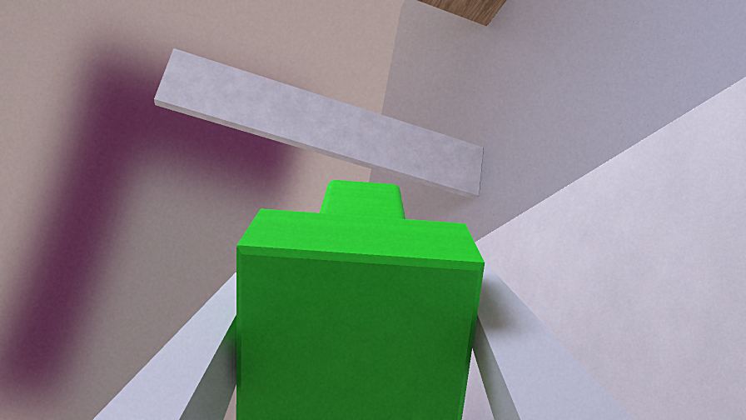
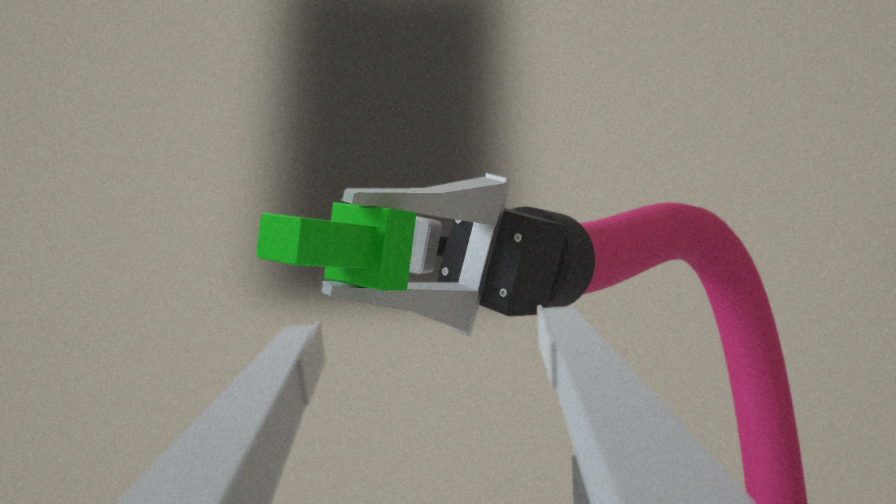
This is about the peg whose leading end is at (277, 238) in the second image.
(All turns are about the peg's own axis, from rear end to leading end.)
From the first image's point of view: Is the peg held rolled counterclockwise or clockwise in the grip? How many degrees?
9° clockwise
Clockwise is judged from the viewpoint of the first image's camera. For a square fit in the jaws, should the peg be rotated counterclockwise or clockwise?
Counterclockwise
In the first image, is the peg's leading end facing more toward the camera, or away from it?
Away
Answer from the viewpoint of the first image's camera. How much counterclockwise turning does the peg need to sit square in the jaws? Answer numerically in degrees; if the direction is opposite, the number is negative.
9
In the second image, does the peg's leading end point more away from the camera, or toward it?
Toward
